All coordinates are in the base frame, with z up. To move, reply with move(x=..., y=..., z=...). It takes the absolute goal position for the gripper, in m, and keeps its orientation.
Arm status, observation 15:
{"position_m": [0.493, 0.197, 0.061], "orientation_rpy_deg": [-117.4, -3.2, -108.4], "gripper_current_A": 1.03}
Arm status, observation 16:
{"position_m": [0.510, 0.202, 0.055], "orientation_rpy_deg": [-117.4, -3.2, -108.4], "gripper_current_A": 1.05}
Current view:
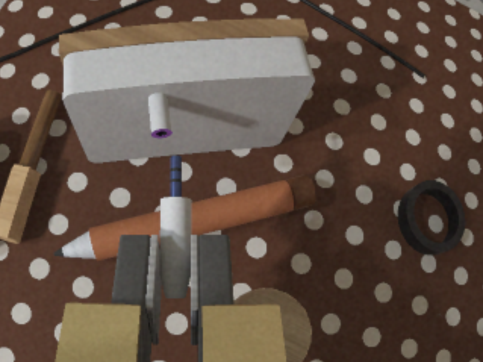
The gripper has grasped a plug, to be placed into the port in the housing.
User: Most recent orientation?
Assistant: [-117.4, -3.2, -108.4]
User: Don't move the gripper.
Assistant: move(x=0.510, y=0.202, z=0.055)
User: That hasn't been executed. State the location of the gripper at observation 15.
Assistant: [0.493, 0.197, 0.061]
